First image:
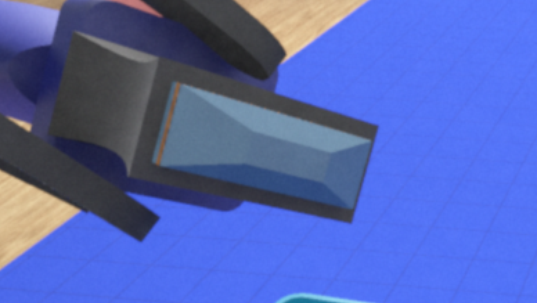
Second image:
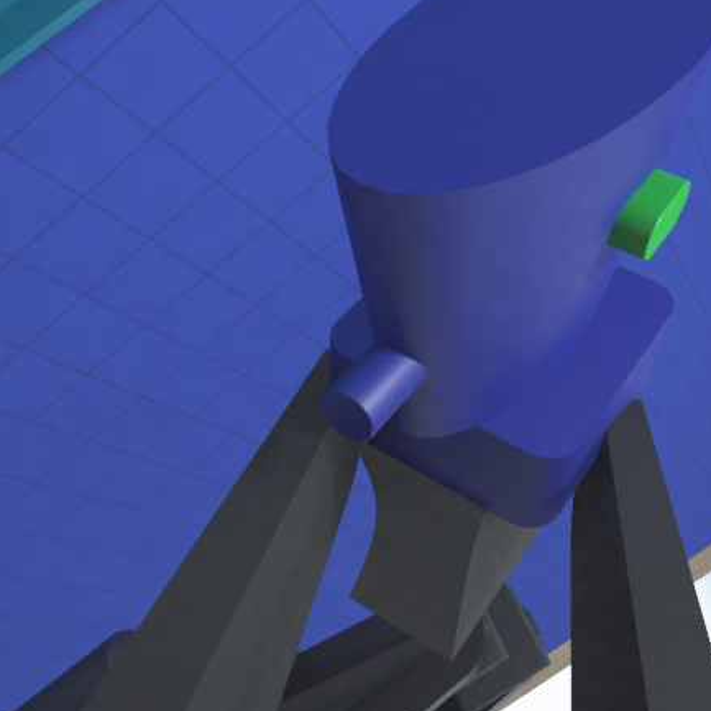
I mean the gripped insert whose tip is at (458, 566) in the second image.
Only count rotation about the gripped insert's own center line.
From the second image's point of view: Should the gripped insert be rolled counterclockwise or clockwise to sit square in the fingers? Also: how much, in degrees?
23° counterclockwise
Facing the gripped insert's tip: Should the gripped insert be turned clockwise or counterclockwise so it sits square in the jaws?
clockwise
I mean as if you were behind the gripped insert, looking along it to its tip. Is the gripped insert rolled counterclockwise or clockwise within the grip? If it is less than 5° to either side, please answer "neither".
clockwise
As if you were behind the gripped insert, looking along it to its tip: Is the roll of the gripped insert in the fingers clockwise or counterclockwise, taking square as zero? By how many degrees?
23° clockwise
